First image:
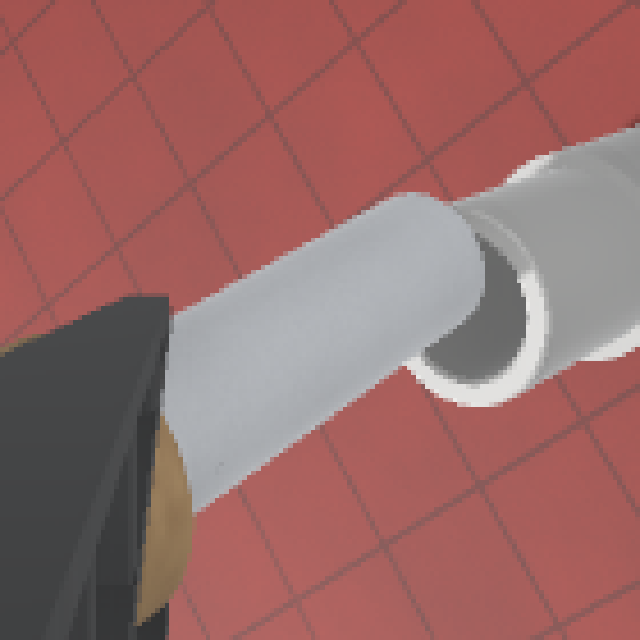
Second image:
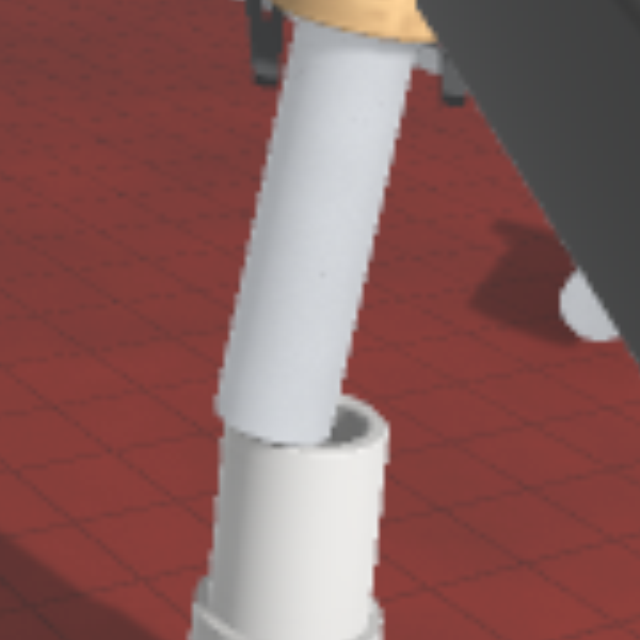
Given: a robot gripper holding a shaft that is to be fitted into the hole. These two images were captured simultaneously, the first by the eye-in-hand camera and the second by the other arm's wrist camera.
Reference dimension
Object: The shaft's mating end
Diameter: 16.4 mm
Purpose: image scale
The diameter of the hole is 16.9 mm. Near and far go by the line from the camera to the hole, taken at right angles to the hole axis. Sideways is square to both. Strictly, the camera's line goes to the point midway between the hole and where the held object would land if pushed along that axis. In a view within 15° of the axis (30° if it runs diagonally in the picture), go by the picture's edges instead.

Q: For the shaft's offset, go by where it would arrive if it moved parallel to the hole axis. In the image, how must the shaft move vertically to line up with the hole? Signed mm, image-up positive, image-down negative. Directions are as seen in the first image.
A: -6.4 mm

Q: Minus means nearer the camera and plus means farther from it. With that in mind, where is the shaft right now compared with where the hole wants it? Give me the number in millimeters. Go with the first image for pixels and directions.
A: +1.8 mm

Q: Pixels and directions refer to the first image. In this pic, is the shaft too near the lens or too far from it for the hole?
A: Too far

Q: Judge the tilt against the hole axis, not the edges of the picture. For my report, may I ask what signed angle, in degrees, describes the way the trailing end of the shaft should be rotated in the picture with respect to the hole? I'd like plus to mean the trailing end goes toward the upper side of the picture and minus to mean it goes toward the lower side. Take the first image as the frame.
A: +6°

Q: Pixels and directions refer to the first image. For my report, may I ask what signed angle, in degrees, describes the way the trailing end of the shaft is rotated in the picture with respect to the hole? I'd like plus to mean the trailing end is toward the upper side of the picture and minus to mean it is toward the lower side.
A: -6°

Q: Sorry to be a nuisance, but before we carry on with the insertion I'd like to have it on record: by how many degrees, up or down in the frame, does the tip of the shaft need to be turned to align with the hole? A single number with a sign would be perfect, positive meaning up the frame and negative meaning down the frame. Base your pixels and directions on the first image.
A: -6°
